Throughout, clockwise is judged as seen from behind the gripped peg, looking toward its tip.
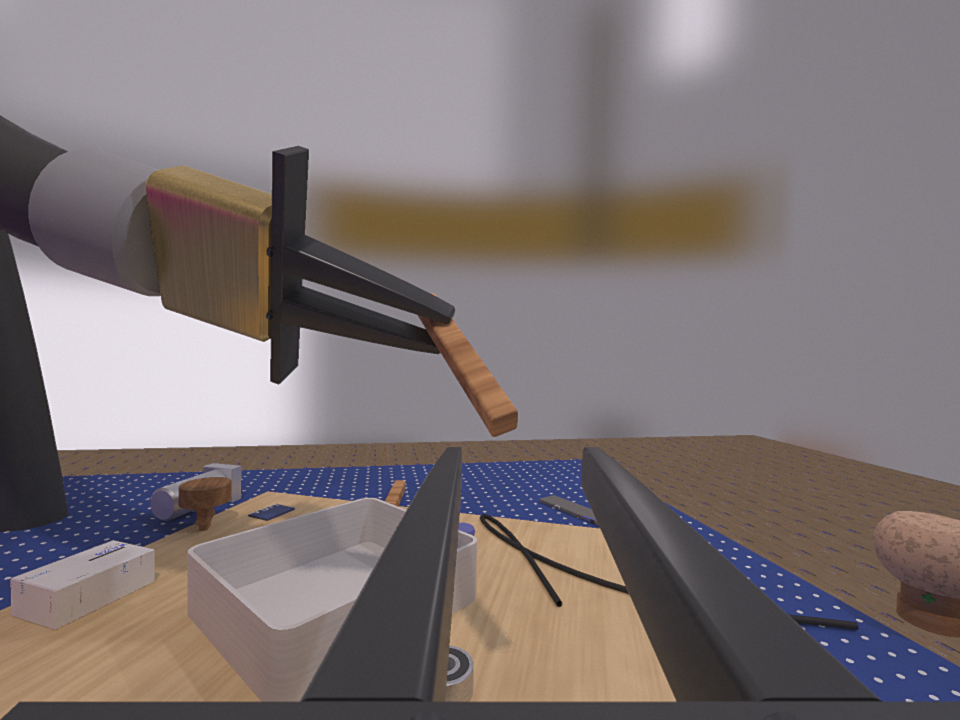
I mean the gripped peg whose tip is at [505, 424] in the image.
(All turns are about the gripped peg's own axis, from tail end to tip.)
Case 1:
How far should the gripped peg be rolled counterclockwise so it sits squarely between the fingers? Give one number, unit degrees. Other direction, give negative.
18
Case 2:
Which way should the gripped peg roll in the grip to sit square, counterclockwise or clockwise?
Counterclockwise
